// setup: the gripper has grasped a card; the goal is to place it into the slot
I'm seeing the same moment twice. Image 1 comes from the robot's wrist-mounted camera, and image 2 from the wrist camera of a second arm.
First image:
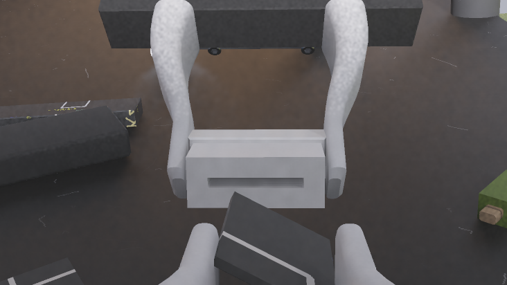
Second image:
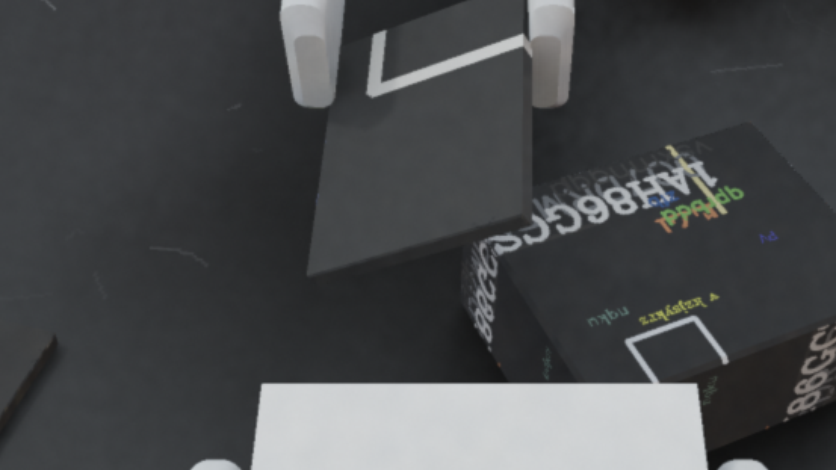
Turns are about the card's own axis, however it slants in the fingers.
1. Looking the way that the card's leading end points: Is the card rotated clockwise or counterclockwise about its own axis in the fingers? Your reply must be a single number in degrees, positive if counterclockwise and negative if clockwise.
-28
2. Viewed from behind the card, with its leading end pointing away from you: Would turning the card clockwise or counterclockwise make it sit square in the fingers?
counterclockwise
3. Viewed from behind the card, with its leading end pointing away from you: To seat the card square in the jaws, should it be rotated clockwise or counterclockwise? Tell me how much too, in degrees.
counterclockwise, 28 degrees
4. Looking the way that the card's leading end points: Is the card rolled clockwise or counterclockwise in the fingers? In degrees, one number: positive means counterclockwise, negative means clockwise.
-28
